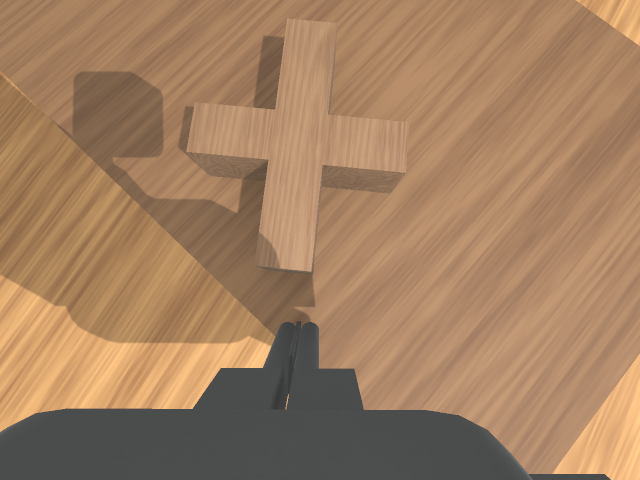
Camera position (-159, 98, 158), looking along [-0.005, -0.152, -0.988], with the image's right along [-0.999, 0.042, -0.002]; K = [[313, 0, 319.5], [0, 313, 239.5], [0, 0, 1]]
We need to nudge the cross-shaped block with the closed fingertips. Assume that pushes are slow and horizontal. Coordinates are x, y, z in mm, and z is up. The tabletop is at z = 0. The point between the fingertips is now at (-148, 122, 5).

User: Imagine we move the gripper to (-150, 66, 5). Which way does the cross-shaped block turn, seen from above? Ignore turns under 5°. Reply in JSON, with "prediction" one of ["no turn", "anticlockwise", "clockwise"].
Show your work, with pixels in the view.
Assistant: The push goes from (299, 339) to (300, 222).
In the view, it goes mostly up.
The center of mass is at (300, 151). Projected to the push's height, it's at (301, 159).
The push's line passes through the center of mass.
Pushing up, through the center of mass, slides it with almost no turn.
Answer: {"prediction": "no turn"}
